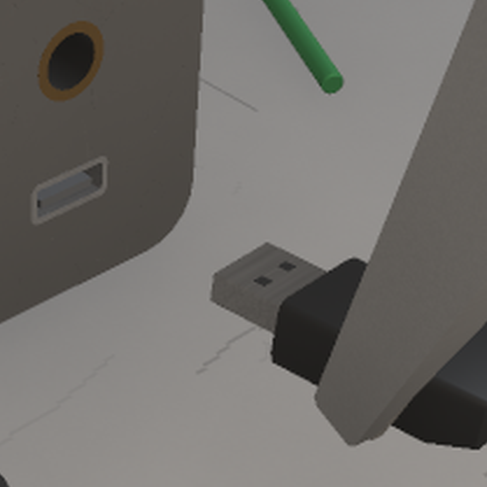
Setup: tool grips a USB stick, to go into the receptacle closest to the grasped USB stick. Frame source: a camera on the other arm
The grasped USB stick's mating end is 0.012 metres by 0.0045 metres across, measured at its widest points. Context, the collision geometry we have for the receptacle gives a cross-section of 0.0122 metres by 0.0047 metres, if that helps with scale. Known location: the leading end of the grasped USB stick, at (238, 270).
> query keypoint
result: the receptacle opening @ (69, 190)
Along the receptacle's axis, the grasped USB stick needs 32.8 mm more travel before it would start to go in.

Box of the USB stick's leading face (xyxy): [208, 240, 267, 301]
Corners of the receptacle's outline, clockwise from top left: (36, 191), (102, 161), (101, 188), (36, 219)
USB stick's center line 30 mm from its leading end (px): (428, 367)
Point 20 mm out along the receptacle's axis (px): (162, 253)
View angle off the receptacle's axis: 51°
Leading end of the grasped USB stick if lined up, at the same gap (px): (226, 297)
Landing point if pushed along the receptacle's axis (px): (79, 165)

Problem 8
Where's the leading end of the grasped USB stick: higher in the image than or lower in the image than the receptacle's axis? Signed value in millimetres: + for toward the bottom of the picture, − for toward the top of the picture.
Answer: -4

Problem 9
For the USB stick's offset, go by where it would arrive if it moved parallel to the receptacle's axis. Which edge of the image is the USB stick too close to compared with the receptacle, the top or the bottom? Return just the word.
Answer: top

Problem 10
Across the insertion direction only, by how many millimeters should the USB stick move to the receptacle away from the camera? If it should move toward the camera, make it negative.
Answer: +1 mm

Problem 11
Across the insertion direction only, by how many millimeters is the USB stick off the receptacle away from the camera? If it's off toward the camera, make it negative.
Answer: -1 mm

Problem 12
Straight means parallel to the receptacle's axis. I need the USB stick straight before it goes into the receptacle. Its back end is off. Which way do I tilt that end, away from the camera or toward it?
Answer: Toward the camera.

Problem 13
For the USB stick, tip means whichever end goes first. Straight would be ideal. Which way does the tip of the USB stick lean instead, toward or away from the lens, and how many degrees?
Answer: Toward the lens, 7°

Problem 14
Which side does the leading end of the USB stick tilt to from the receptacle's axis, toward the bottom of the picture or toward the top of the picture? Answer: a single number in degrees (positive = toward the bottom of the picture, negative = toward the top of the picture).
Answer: 6

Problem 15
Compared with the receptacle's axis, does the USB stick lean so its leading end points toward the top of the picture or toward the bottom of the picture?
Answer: Down

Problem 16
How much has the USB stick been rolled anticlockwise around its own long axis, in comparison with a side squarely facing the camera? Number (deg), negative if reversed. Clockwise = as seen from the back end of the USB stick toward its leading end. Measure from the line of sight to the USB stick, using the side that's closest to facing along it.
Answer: 36
